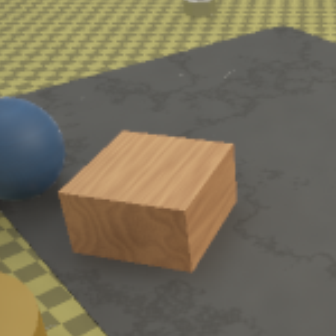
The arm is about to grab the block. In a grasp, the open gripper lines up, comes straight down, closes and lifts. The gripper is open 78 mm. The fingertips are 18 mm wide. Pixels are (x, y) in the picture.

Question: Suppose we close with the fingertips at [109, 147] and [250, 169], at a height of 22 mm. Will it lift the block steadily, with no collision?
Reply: Yes.
